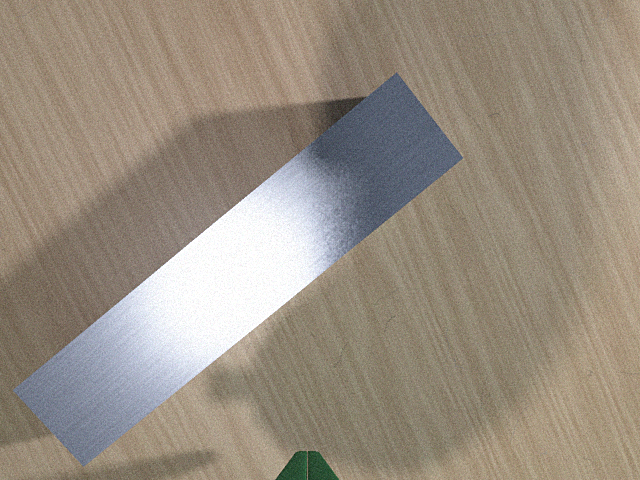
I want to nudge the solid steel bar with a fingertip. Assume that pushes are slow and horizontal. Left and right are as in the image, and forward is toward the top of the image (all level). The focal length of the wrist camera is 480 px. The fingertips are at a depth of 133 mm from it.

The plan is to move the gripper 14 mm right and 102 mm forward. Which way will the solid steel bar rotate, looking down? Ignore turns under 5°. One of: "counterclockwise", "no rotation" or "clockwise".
counterclockwise
